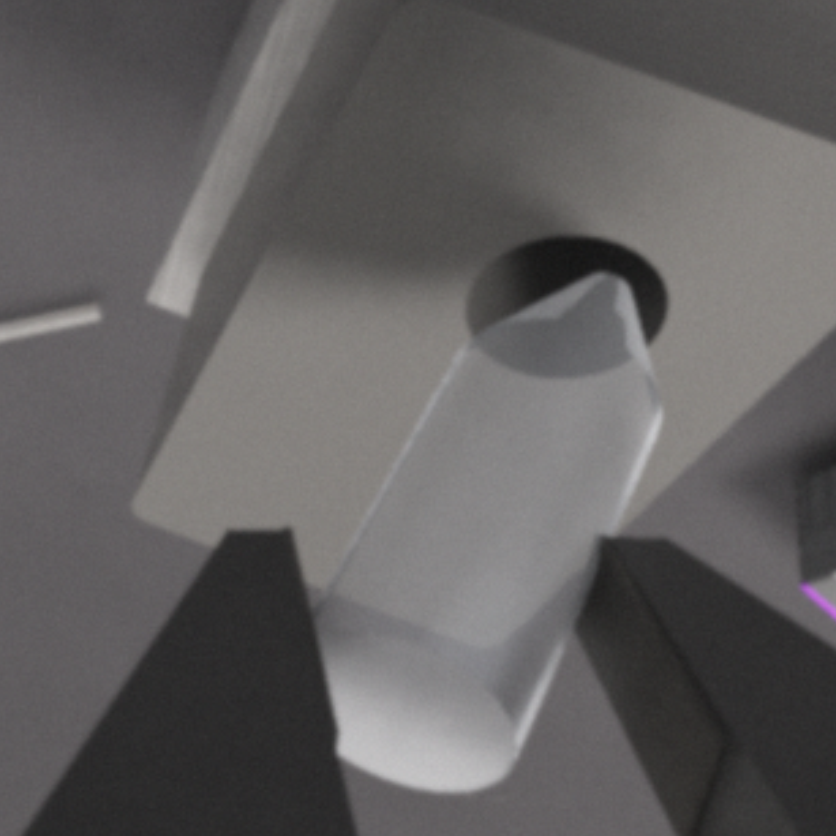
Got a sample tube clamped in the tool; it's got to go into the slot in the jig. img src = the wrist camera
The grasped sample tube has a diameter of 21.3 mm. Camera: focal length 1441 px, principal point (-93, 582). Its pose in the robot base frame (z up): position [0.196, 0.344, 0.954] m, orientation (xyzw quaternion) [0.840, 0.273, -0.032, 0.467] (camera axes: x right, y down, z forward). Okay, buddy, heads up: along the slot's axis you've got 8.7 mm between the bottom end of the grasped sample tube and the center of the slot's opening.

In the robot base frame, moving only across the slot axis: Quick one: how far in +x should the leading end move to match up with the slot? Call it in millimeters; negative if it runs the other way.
4

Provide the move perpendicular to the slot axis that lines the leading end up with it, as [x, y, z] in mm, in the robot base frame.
[3.8, -10.0, 0.0]

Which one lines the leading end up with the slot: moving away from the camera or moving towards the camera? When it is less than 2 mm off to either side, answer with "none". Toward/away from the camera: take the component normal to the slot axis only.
away

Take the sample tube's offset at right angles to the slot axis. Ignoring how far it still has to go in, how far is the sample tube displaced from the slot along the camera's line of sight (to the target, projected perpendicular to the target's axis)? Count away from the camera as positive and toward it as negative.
-10 mm

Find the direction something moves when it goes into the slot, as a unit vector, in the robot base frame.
[0.00, 0.00, -1.00]

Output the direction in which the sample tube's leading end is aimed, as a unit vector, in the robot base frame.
[0.21, 0.13, -0.97]

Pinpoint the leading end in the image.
(604, 293)

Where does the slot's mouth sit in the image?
(563, 310)

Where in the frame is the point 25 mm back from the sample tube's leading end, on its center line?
(532, 437)

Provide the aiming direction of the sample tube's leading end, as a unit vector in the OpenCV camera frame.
[0.53, -0.69, 0.49]

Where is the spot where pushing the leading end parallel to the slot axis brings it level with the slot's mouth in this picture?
(607, 243)

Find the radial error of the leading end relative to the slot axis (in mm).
11
